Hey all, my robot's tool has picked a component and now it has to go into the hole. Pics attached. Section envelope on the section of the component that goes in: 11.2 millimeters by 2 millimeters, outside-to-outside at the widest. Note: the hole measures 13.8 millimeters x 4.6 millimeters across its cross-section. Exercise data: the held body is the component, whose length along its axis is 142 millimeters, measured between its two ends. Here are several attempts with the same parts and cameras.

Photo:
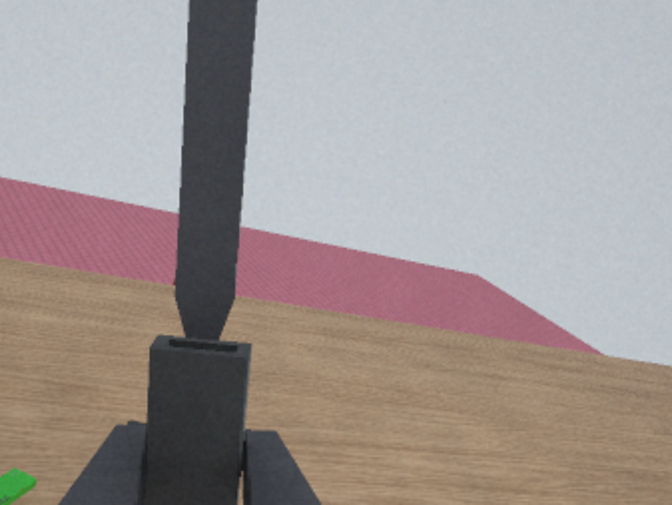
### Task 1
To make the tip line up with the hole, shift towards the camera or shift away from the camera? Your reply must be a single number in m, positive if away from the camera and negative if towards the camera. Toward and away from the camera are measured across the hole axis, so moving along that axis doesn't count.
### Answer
0.0000
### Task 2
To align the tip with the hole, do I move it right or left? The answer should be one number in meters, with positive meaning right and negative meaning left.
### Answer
0.0000
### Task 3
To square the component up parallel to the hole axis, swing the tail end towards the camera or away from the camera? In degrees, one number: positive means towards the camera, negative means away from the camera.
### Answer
0

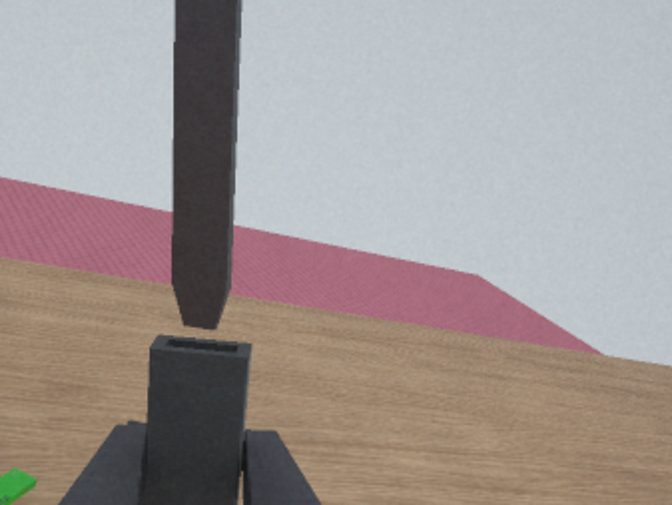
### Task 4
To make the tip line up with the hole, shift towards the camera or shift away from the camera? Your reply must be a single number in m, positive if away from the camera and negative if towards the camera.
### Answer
0.0046
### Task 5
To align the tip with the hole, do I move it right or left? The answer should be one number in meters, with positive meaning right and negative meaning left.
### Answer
0.0006
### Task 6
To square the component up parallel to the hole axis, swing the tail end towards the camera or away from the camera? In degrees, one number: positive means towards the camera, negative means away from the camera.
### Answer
0

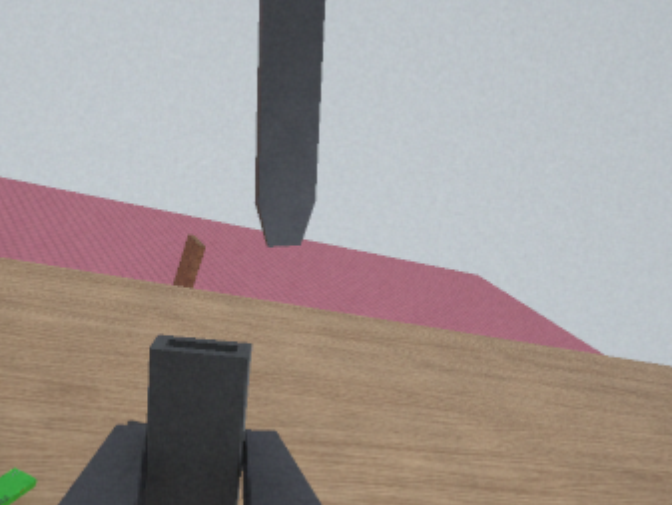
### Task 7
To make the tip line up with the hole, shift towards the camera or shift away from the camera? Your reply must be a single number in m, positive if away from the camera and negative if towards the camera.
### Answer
-0.0033
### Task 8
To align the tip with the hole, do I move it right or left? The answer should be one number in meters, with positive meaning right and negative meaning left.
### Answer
-0.0140
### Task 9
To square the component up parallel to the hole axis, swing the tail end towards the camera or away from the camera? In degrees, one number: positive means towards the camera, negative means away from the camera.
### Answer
0

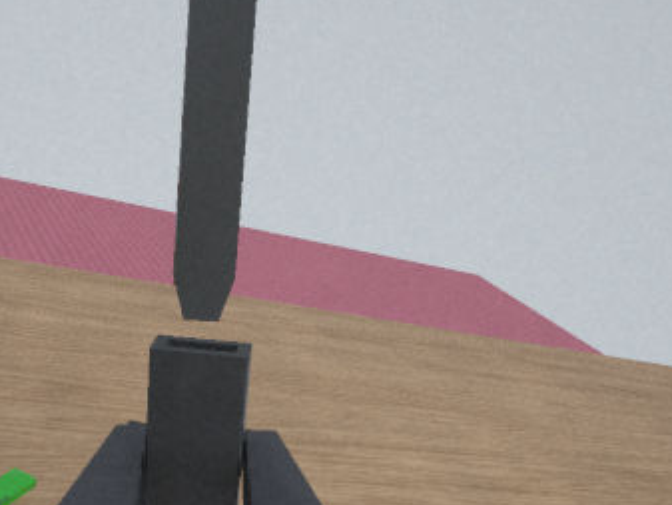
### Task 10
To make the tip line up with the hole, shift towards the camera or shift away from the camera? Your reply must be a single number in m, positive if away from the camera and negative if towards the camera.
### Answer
0.0055
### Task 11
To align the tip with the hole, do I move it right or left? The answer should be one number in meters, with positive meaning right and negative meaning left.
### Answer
0.0005
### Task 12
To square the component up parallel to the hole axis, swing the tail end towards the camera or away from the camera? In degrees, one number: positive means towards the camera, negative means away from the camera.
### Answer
8

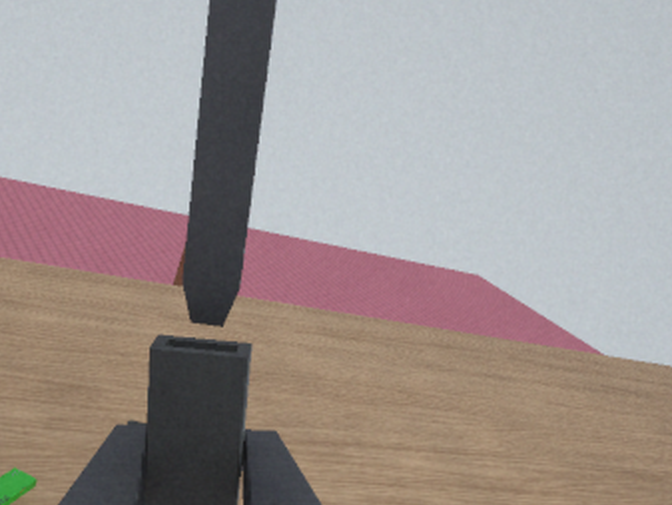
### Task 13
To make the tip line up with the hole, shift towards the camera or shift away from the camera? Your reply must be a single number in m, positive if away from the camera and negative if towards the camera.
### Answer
-0.0057
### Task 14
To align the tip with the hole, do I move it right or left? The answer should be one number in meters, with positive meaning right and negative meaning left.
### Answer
-0.0007
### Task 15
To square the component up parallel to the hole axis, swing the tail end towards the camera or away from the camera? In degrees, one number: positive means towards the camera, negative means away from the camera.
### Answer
-3

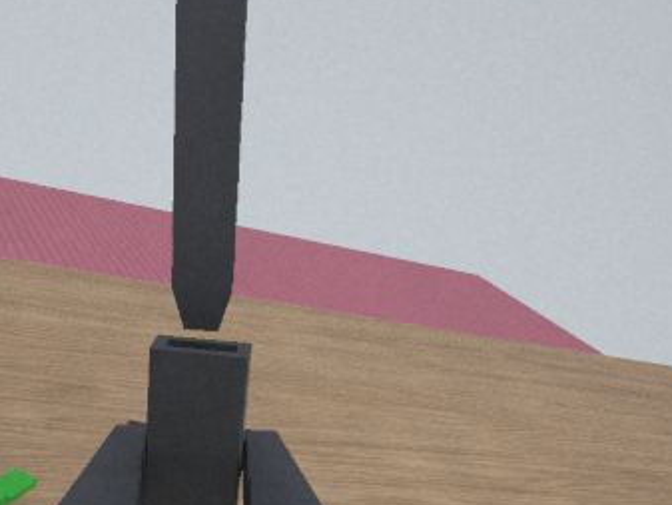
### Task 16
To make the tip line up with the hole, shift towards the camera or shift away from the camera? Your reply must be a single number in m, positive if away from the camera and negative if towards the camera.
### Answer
0.0027
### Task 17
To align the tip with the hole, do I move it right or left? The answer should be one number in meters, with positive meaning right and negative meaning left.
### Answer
0.0003
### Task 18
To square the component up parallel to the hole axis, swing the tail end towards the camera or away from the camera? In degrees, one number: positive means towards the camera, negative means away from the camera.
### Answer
-4

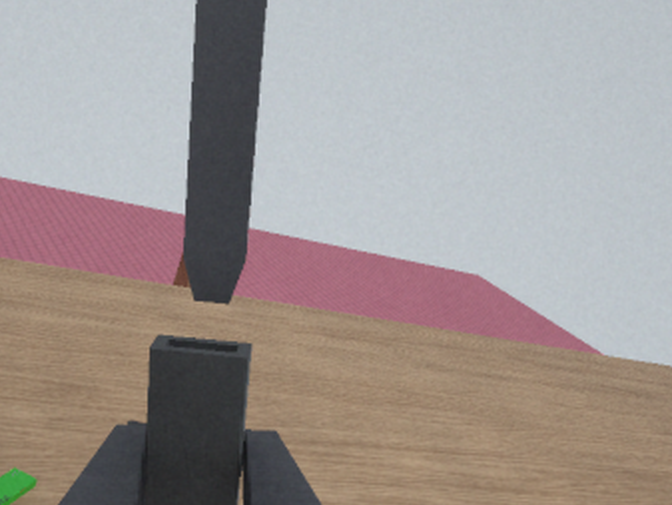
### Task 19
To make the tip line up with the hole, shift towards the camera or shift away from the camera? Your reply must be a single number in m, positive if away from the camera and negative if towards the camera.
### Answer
0.0050
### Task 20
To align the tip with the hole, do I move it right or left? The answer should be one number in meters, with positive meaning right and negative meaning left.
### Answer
-0.0013
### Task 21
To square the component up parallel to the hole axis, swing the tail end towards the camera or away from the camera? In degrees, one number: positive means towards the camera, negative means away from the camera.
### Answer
0

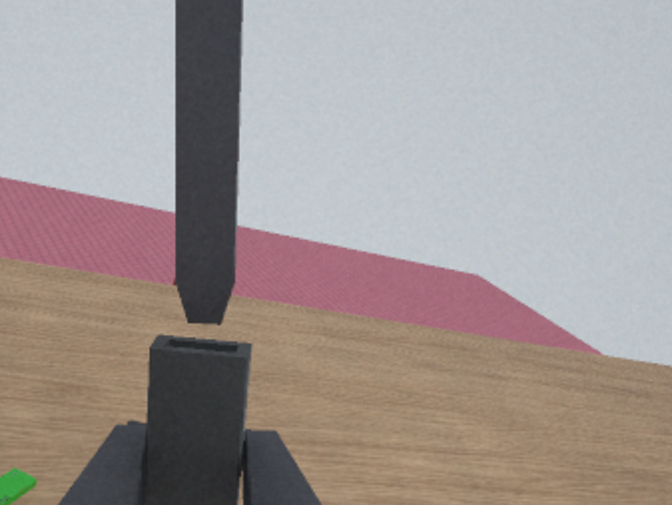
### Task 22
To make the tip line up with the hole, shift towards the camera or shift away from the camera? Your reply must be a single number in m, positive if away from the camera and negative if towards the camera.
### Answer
-0.0016
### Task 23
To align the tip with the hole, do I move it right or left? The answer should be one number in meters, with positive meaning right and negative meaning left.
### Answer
-0.0003
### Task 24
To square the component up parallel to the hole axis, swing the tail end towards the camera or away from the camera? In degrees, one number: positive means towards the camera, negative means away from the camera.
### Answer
0
